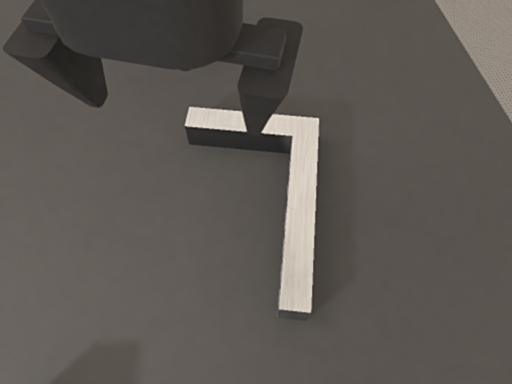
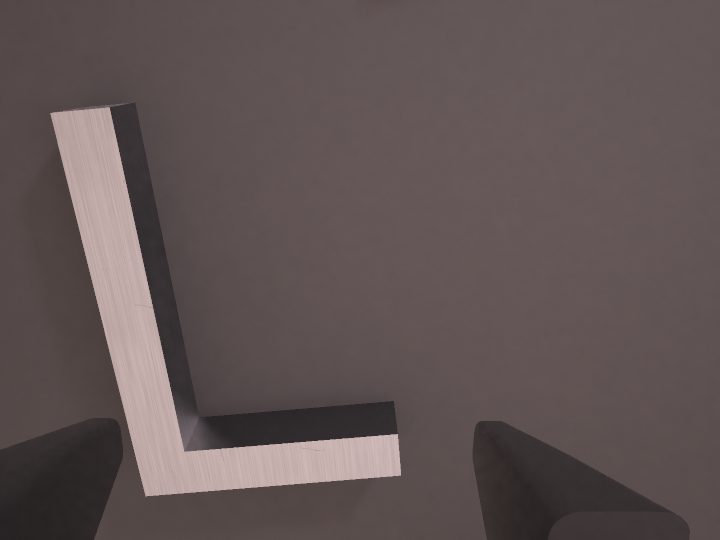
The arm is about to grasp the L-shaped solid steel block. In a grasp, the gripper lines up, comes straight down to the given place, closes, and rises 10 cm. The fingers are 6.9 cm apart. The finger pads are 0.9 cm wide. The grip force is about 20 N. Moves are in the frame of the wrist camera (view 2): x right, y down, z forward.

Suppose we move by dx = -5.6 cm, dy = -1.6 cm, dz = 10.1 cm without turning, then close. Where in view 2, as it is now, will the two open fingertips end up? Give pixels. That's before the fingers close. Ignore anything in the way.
(77, 318) and (268, 320)

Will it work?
Yes.

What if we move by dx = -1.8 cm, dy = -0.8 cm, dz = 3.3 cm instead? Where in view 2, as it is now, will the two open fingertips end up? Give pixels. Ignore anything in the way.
(99, 370) and (375, 372)

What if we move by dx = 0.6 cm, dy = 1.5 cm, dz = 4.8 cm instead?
(211, 444) and (461, 446)

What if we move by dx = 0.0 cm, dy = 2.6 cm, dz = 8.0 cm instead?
(217, 451) and (428, 453)

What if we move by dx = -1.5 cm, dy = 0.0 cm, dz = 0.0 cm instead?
(43, 438) and (395, 441)

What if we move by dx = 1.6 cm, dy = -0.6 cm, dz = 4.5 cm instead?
(246, 370) and (501, 372)

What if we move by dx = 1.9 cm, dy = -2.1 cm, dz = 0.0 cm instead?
(217, 329) and (567, 332)

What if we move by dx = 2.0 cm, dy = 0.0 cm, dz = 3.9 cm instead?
(258, 397) and (523, 399)
